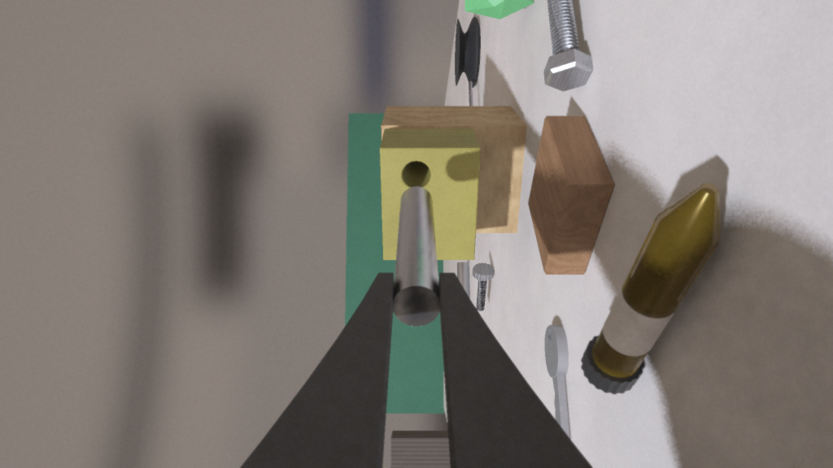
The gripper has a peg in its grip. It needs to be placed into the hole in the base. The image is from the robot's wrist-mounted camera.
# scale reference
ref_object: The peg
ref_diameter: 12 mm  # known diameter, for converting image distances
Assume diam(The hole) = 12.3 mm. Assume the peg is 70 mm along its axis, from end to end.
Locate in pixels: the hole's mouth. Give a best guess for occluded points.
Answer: [416, 175]
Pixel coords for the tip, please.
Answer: [416, 201]
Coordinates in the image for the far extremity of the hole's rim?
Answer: [416, 188]
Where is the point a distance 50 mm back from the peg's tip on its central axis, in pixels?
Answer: [416, 266]
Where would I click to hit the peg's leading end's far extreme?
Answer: [416, 216]
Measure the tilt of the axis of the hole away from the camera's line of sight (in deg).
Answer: 18.8°
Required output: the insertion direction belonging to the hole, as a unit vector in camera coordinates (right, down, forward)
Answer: [0.00, -0.43, 0.90]
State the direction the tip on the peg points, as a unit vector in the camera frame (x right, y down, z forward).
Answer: [0.00, -0.43, 0.90]
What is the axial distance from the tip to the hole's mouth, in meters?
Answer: 0.0300 m
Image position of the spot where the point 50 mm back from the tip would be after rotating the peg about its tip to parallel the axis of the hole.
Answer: [415, 266]
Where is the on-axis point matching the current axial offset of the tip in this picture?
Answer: [416, 201]
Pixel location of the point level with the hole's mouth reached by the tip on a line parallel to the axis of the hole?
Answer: [416, 175]
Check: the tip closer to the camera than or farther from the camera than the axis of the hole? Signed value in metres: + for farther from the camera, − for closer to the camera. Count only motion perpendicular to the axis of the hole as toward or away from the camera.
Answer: +0.0001
